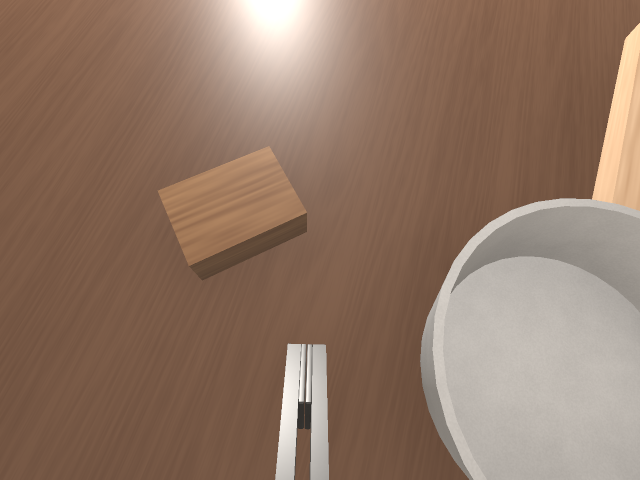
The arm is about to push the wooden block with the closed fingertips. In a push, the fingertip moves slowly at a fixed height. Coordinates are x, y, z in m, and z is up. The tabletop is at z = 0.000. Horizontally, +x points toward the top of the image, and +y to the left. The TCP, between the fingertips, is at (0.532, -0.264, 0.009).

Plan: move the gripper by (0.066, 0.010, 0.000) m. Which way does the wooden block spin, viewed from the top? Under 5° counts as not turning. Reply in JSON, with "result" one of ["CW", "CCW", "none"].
{"result": "CCW"}

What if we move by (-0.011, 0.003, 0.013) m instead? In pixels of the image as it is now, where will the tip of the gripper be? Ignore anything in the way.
(297, 385)

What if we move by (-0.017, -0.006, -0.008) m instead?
(321, 400)

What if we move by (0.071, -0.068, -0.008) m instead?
(440, 213)

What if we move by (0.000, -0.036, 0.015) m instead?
(401, 353)
